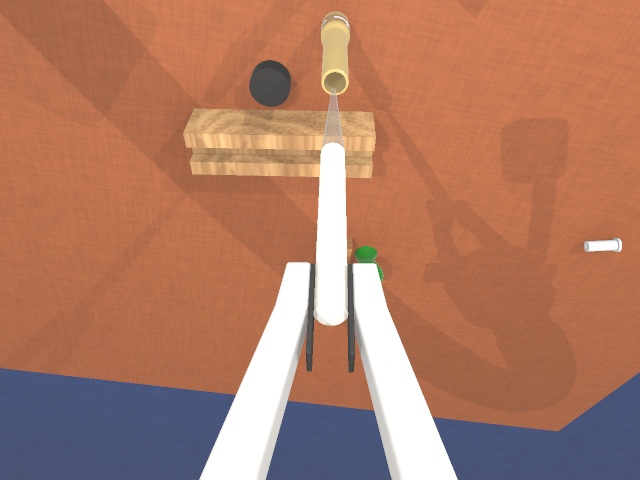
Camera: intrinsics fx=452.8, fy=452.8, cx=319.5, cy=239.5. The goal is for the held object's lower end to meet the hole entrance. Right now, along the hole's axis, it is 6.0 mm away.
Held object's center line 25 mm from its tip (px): (333, 115)
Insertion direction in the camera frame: [0.03, -0.70, 0.71]
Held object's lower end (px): (333, 89)
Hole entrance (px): (335, 82)
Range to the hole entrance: 23.3 cm
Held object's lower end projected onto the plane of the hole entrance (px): (333, 83)
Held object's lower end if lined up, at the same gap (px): (334, 88)
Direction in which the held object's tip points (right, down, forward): [0.03, -0.70, 0.71]
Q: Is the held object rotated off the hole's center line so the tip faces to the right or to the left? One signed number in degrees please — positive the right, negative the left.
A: 0.0
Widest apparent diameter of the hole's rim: 22 px
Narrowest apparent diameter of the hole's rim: 21 px
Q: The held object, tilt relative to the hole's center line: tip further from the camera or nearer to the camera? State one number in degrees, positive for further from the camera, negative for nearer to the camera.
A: 0.0
